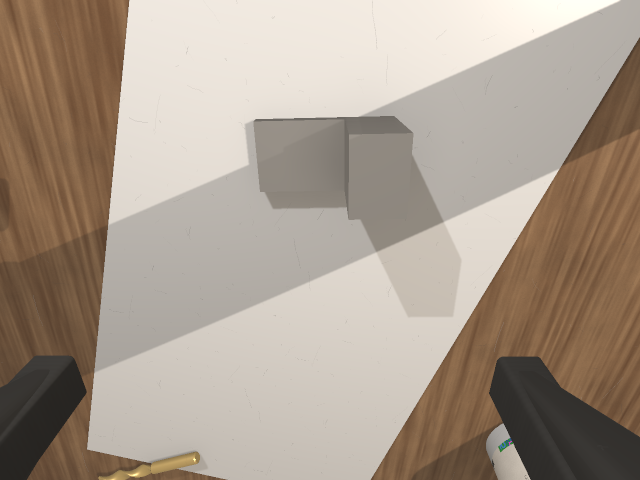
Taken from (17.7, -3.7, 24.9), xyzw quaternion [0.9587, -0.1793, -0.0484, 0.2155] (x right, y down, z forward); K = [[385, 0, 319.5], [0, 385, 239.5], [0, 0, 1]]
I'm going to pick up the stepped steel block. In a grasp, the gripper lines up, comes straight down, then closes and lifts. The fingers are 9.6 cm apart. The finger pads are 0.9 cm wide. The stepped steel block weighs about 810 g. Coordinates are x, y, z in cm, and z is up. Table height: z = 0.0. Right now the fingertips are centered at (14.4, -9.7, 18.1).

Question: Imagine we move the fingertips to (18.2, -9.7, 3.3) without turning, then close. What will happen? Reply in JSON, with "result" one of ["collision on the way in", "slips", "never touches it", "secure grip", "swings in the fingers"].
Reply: {"result": "secure grip"}

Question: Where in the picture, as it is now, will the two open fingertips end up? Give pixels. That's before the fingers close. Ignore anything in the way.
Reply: (288, 162) and (458, 160)

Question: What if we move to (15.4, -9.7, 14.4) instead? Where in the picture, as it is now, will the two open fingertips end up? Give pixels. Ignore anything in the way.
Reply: (175, 278) and (478, 278)
